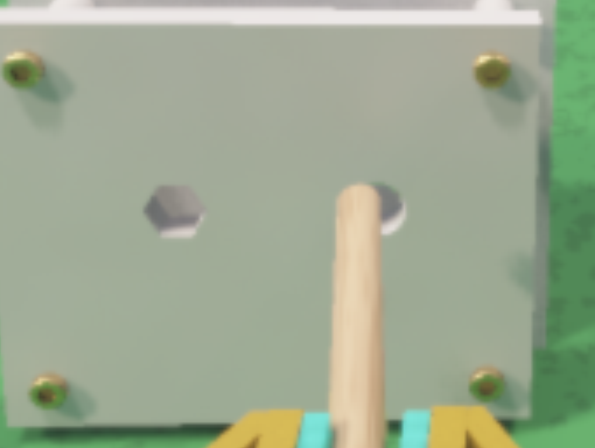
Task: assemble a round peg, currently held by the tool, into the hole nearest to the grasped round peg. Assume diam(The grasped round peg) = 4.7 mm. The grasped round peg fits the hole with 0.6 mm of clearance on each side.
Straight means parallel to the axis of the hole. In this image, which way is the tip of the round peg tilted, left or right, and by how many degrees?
Left, 6 degrees
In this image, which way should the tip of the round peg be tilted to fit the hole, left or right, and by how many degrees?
Right, 6 degrees
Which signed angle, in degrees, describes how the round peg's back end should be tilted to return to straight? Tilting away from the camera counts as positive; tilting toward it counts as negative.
+4°
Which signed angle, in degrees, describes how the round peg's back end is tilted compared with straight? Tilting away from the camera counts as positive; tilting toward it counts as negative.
-4°
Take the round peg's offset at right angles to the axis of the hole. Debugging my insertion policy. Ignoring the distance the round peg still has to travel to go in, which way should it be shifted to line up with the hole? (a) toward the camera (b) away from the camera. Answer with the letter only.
b
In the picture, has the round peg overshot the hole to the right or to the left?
It has overshot to the left.
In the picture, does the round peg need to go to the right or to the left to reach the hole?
It needs to go to the right.
